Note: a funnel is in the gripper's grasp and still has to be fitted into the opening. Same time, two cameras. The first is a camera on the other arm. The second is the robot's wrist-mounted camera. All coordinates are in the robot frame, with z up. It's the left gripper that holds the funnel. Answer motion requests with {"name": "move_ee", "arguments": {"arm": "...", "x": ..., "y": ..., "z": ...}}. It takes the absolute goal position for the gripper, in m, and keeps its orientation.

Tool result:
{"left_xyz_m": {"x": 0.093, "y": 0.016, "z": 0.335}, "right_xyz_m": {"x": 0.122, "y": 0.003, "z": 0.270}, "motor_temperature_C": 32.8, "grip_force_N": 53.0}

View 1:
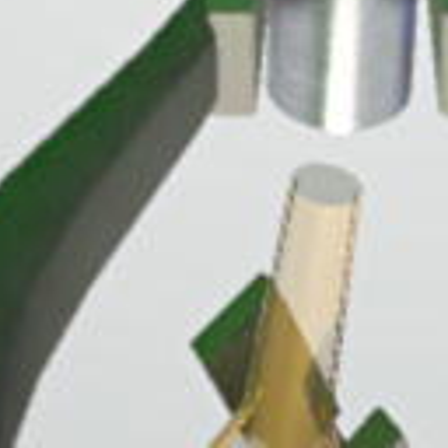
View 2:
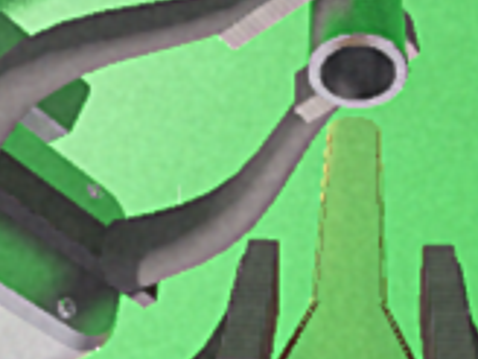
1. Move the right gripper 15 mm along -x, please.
{"name": "move_ee", "arguments": {"arm": "right", "x": 0.107, "y": 0.003, "z": 0.270}}
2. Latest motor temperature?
32.8 C
